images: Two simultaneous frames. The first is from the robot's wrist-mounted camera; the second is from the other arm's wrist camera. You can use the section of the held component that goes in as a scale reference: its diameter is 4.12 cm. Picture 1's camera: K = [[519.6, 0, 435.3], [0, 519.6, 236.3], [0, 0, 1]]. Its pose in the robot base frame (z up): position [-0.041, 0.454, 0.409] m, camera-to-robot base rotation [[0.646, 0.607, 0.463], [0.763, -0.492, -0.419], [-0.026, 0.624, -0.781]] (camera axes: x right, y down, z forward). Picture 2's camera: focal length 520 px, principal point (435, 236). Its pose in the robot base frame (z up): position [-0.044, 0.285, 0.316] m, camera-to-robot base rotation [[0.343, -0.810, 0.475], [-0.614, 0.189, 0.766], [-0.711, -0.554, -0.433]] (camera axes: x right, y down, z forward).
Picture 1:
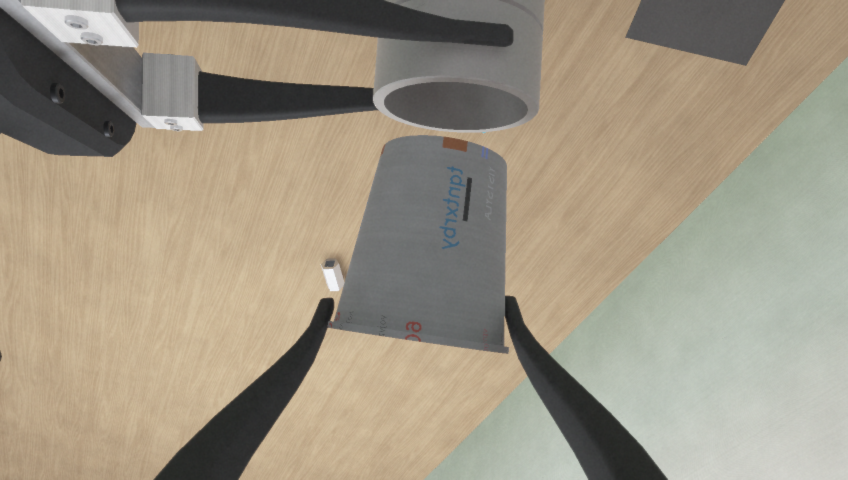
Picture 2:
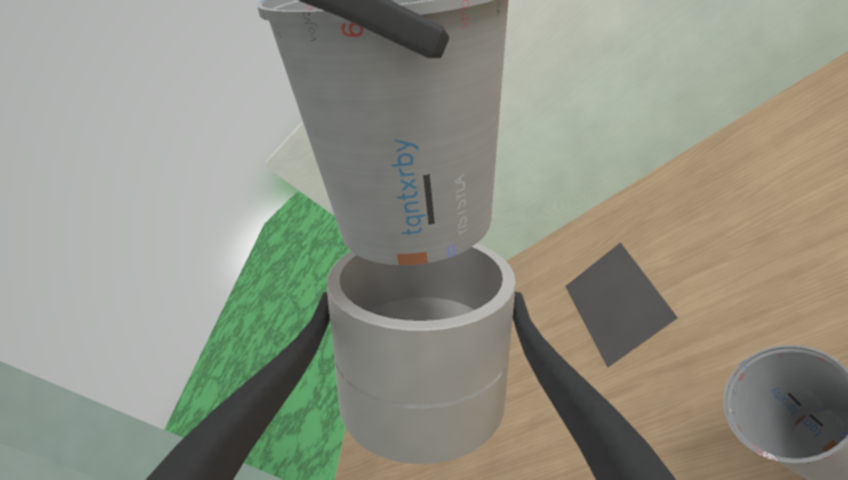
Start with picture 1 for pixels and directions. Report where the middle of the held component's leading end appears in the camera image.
(444, 160)
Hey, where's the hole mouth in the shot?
(455, 109)
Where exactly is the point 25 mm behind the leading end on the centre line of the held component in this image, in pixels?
(433, 234)
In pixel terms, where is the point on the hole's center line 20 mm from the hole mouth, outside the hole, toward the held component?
(451, 167)
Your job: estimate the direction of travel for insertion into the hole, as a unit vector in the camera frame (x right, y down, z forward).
[0.07, -0.99, 0.08]
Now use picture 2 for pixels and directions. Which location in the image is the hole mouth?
(421, 273)
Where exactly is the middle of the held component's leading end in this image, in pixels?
(416, 222)
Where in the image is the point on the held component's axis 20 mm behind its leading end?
(407, 154)
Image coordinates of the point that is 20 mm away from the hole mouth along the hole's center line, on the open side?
(420, 211)
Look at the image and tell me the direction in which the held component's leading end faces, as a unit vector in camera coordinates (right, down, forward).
[0.09, 0.85, 0.52]
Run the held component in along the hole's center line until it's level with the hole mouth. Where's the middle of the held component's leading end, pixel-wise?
(416, 278)
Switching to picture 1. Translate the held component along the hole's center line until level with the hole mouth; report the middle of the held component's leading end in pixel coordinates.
(447, 106)
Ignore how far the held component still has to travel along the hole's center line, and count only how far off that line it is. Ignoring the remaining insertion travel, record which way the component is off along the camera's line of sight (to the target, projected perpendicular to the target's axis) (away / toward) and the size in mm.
Toward, 1.9 mm
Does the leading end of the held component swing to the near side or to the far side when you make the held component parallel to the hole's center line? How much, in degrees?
6 degrees to the near side
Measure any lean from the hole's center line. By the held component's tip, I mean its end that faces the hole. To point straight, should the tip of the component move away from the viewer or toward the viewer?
toward
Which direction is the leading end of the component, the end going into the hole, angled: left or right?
right
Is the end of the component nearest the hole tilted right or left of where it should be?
right
